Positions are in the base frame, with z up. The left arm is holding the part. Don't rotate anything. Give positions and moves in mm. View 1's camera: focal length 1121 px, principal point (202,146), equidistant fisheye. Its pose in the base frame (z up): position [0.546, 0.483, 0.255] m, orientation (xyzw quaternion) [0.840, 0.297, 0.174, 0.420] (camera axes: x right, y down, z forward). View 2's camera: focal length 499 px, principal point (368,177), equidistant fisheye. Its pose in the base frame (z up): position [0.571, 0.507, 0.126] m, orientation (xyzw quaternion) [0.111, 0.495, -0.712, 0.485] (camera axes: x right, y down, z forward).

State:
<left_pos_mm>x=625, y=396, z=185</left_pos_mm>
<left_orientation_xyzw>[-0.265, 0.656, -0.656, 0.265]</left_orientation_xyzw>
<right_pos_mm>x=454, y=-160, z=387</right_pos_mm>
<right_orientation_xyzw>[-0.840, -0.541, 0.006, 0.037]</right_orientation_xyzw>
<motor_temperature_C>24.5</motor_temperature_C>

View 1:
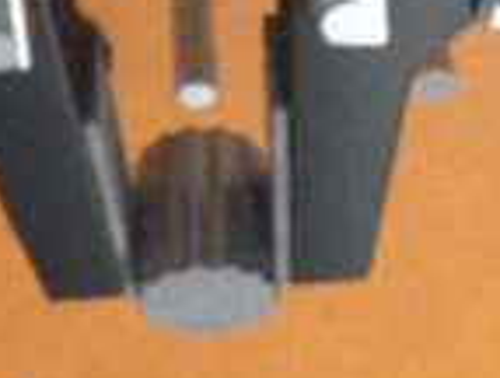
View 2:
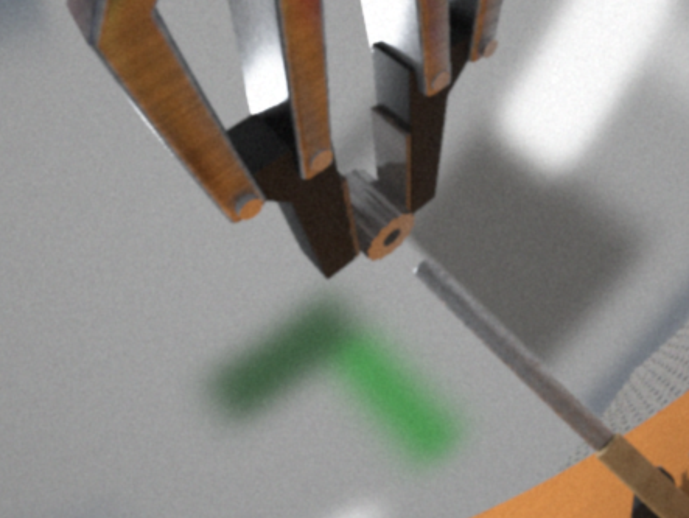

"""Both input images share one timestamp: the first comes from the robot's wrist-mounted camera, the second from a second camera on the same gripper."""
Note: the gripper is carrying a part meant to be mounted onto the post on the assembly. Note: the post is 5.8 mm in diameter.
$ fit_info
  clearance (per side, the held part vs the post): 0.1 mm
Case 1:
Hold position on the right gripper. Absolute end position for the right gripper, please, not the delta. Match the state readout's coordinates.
x=454, y=-160, z=387
